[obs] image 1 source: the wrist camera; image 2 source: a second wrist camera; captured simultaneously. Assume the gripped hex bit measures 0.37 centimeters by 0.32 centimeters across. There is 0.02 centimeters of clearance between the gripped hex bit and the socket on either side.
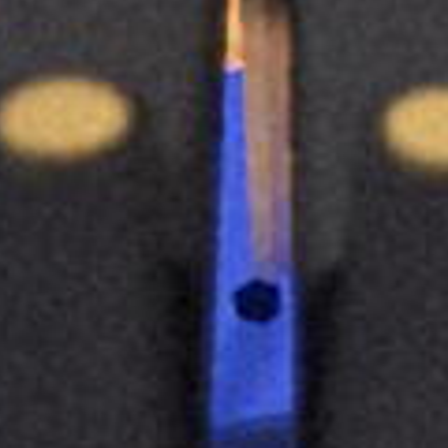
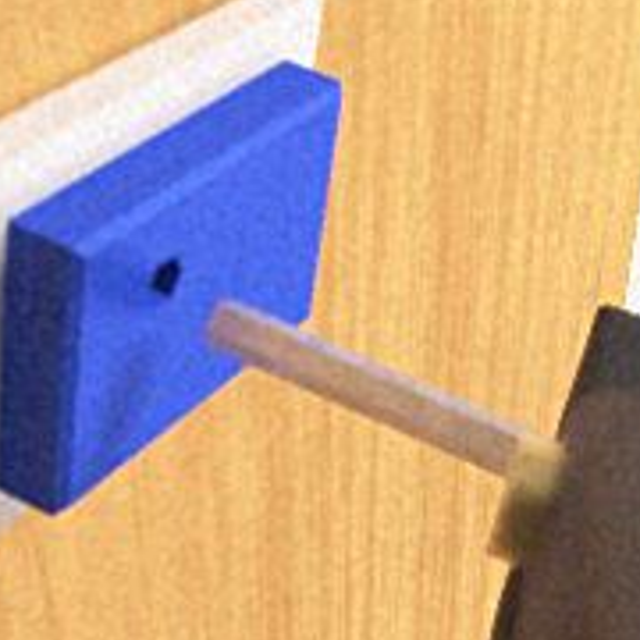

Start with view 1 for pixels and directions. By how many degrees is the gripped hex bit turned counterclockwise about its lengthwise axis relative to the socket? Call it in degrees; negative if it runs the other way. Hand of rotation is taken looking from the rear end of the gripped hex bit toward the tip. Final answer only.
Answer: -13
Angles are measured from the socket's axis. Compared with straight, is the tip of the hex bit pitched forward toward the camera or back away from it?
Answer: The tip is pitched back away from the camera.
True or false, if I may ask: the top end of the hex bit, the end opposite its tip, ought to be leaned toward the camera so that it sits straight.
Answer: False
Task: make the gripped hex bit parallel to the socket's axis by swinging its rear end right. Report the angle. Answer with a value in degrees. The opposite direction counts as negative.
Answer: +1
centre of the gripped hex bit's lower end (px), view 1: (274, 261)
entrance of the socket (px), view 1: (258, 301)
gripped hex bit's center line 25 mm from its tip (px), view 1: (265, 36)
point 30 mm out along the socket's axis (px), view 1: (257, 24)
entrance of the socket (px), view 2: (164, 282)
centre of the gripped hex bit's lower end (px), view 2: (216, 321)
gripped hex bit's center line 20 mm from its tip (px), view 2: (465, 431)
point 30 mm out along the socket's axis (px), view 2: (543, 453)
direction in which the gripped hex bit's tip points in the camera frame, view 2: [-0.89, -0.37, 0.28]
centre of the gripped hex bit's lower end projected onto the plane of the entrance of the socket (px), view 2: (163, 297)
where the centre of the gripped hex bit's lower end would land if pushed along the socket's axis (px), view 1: (274, 298)
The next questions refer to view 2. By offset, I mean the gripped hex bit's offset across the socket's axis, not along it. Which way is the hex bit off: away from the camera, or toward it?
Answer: away
